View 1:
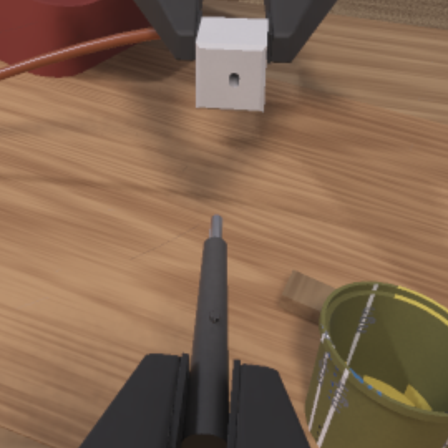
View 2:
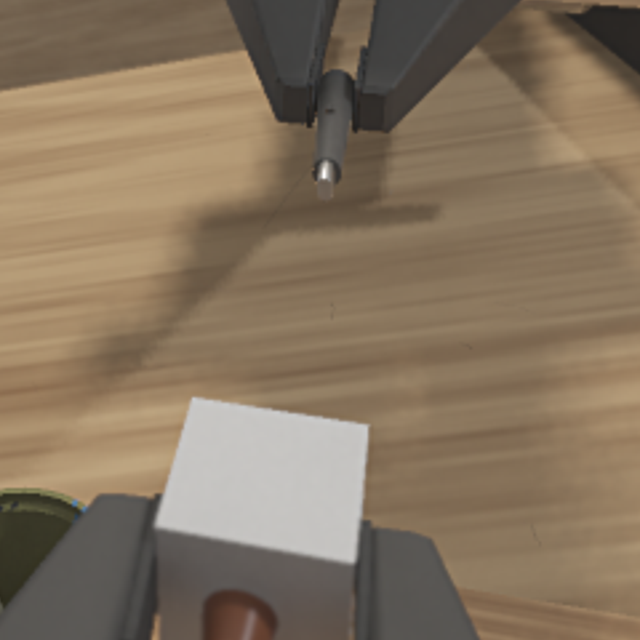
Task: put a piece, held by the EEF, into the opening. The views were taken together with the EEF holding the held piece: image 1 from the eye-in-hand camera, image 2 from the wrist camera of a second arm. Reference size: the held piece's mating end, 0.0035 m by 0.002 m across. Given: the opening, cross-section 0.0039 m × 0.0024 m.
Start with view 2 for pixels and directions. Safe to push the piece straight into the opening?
No. Swing the piece's back end 9° toward the viewer, pivoting on its tip. Twist it 9° anticlockwise, as seen from its back end. Shift the piece 1.0 mm toward the viewer. Then guide it straight in.

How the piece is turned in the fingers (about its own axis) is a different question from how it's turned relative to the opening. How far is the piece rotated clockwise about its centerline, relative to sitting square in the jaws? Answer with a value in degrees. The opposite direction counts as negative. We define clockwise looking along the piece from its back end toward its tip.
9

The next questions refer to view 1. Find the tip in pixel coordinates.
(216, 221)

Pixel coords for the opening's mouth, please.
(234, 80)

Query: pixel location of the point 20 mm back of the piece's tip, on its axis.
(211, 322)

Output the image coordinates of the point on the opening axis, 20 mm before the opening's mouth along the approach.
(228, 124)

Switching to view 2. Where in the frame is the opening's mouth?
(268, 471)

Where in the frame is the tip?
(324, 189)

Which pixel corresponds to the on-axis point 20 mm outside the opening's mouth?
(295, 334)

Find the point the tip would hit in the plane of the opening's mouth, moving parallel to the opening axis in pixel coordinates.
(268, 479)

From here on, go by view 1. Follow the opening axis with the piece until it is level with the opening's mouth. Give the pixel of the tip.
(234, 83)
